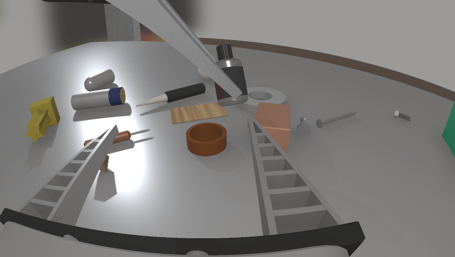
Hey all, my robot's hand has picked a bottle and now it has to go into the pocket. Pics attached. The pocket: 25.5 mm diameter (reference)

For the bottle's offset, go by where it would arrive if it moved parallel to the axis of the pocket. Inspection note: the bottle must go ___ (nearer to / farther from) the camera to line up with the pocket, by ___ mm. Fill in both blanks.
Nearer to, 2.4 mm
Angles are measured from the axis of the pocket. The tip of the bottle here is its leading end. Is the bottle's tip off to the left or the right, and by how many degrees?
The right, 7.9°
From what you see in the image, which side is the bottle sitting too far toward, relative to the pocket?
The right
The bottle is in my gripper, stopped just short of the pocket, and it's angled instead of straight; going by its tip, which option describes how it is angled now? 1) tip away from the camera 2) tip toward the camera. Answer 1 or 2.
2
